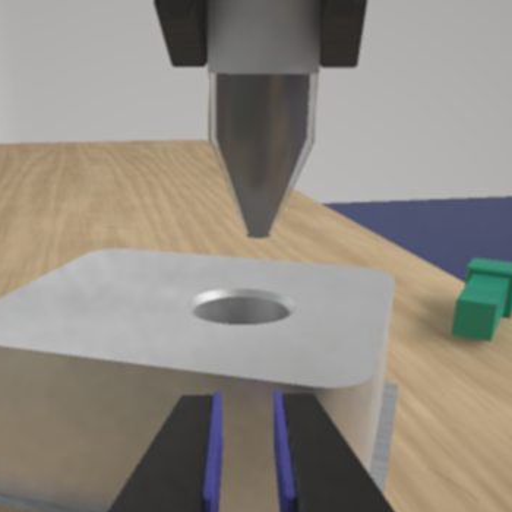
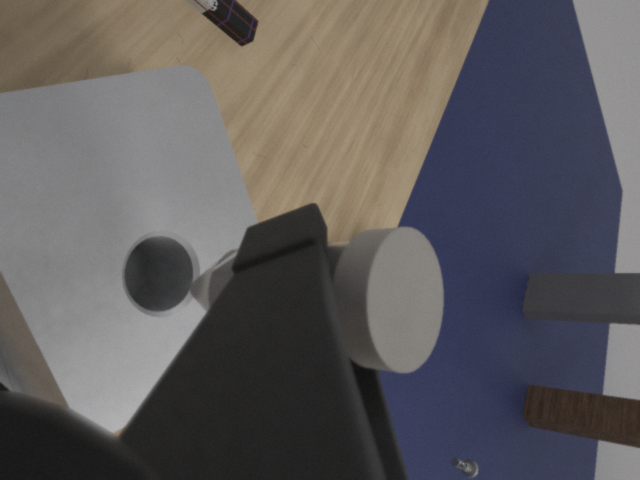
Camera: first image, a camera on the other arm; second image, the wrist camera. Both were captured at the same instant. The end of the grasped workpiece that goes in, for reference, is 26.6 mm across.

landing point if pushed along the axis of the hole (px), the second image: (164, 288)
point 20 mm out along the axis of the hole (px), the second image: (196, 273)
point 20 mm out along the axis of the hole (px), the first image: (242, 234)
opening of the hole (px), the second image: (163, 273)
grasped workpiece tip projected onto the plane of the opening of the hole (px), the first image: (256, 309)
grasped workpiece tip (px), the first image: (258, 235)
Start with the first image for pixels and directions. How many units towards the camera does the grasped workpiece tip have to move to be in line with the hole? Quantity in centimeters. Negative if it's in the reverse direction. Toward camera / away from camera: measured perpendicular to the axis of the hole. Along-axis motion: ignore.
-0.3
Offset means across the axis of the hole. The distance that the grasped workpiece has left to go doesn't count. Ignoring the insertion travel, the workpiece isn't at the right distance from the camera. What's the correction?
Move it farther from the camera.
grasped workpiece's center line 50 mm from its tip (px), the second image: (309, 294)
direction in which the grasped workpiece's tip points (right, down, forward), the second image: [-0.75, 0.04, 0.66]
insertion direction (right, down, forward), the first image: [0.00, 0.92, 0.39]
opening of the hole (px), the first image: (241, 305)
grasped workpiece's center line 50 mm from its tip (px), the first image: (264, 23)
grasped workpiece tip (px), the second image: (198, 289)
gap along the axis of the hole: 2.1 cm
